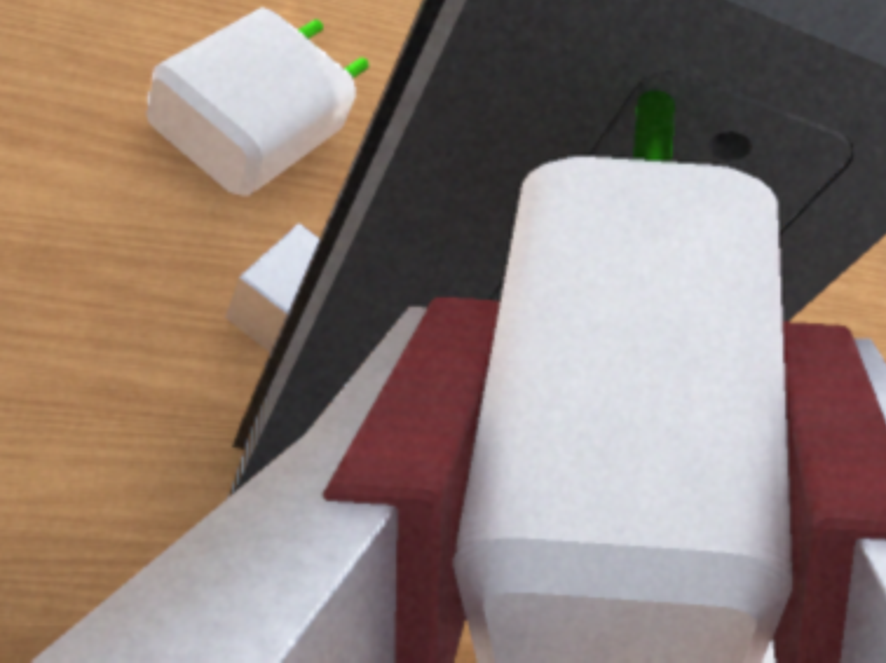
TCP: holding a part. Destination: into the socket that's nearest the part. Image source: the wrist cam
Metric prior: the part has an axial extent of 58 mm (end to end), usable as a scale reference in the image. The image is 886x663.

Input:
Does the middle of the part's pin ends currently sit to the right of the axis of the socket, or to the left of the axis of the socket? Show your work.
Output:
Tip at [652, 153], socket at [693, 189]
Gap along the axis ≈ 0.1 mm
Pushed straight in, it lands at [652, 152]
Its miss has a component of 43.0 px to the left
Scale that way ≈ 7.91 px/mm
Offset = 43.0 / 7.91 = 5.4 mm
Answer: Left

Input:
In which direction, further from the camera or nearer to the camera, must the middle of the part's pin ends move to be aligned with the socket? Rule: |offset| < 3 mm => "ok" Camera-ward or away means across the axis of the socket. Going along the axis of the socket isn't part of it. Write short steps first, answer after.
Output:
Tip at [652, 153], socket at [693, 189]
Gap along the axis ≈ 0.1 mm
Pushed straight in, it lands at [652, 152]
Its miss has a component of 34.5 px nearer to the camera
Scale that way ≈ 5.14 px/mm
Offset = 34.5 / 5.14 = 6.7 mm
Answer: Further

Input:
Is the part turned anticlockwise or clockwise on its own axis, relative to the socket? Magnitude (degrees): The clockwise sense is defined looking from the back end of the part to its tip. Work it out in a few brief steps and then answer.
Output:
Across its tip, its midline runs from [635, 152] to [669, 154]
Matched to the socket, that would run from [637, 148] to [667, 159]
So it's rolled about 23° anticlockwise
Answer: 23° anticlockwise

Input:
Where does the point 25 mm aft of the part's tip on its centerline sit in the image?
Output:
[640, 328]

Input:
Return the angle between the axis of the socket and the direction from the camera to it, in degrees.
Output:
50
